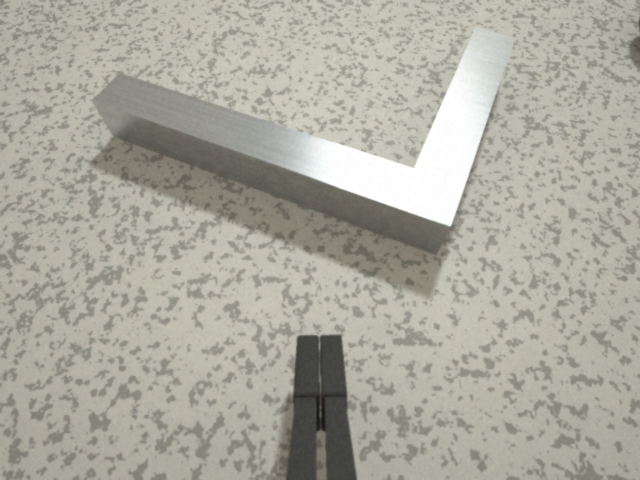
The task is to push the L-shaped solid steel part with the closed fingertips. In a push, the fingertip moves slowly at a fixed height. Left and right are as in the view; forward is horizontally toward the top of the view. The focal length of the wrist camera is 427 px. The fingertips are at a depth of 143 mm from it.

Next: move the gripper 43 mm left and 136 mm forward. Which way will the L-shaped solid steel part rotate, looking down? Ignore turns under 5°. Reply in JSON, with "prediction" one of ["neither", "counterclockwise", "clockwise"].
{"prediction": "clockwise"}
